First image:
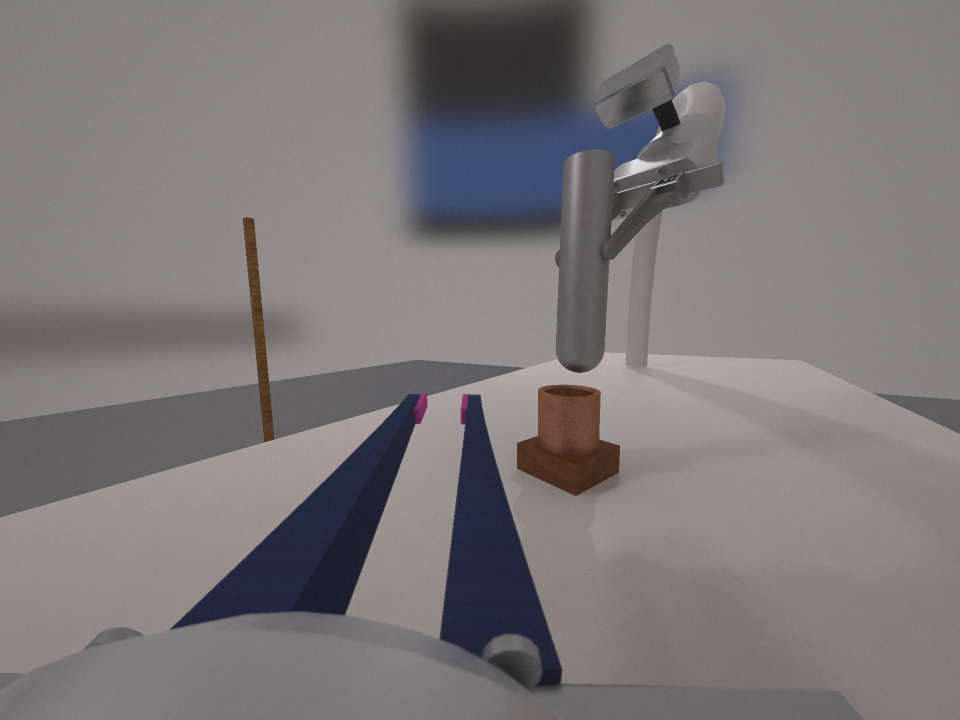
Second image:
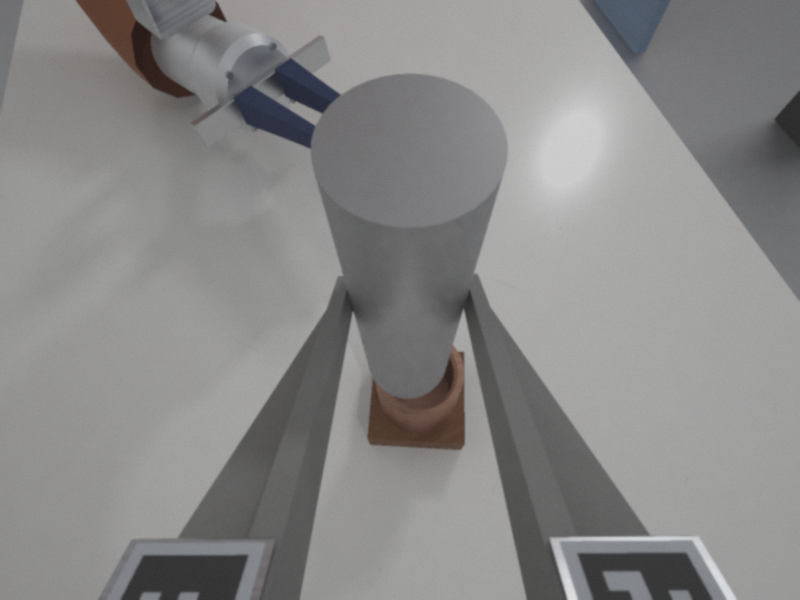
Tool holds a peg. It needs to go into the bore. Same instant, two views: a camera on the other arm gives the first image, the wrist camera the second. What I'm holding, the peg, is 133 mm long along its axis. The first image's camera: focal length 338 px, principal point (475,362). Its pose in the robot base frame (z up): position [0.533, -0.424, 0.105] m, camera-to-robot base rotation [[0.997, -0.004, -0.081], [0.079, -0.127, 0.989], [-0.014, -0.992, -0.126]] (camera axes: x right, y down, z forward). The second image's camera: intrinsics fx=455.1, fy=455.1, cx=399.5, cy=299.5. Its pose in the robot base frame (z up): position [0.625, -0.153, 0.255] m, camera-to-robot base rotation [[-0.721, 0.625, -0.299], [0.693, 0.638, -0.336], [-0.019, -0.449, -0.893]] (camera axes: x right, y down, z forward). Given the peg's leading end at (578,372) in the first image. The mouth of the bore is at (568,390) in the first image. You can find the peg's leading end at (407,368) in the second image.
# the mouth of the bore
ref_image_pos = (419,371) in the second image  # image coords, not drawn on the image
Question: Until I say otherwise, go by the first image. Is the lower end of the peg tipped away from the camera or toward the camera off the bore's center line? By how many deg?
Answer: 3 deg toward

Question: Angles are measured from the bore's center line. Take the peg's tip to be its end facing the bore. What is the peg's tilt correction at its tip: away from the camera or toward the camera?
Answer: The tip needs 3° away from the camera.

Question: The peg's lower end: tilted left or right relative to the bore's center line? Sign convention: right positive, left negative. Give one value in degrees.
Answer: -1

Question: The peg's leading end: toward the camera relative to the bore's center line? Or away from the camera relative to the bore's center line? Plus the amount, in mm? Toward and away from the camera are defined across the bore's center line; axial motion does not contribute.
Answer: 0 mm
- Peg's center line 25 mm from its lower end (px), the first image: (580,334)
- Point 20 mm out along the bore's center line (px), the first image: (569,360)
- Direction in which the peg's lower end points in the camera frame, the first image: [-0.02, 1.00, 0.09]
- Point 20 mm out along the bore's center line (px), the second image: (420,356)
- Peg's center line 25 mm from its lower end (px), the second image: (407,351)
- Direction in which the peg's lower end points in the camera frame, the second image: [0.01, 0.40, 0.91]
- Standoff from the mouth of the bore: 13 mm
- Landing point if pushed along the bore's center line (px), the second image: (407,377)
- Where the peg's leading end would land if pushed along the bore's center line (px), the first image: (578,390)
